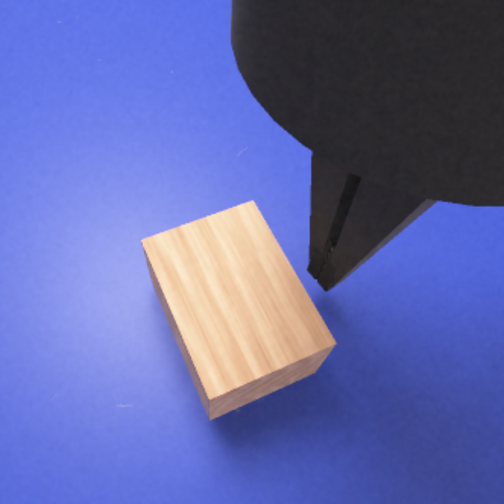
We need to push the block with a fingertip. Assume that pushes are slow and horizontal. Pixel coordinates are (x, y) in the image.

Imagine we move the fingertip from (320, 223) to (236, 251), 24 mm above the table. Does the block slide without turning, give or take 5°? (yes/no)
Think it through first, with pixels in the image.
In the image, it goes mostly left.
The center of mass is at (231, 309). Projected to the push's height, it's at (232, 302).
The push's line passes above the center of mass.
Pushing left, above the center of mass, turns it counterclockwise.
Answer: no
